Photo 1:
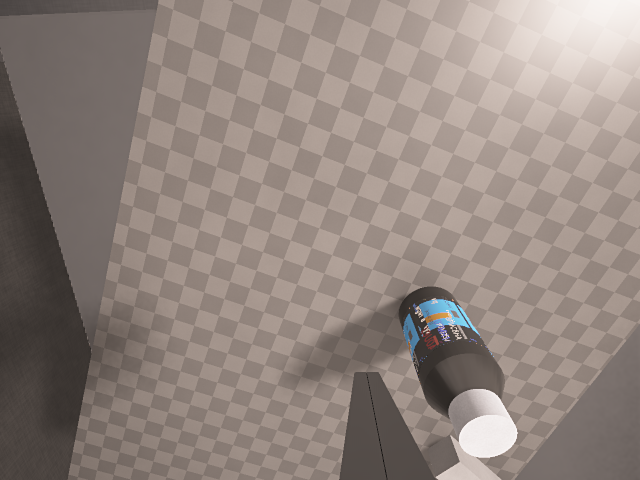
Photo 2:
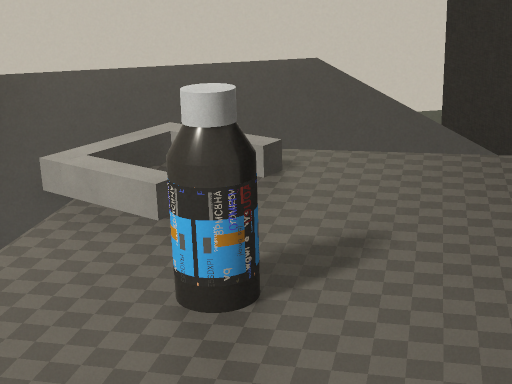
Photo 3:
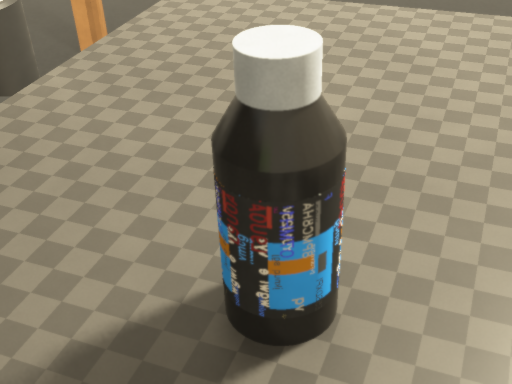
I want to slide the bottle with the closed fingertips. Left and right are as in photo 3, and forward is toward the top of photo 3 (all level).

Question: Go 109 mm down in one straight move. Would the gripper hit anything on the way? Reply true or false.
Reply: false
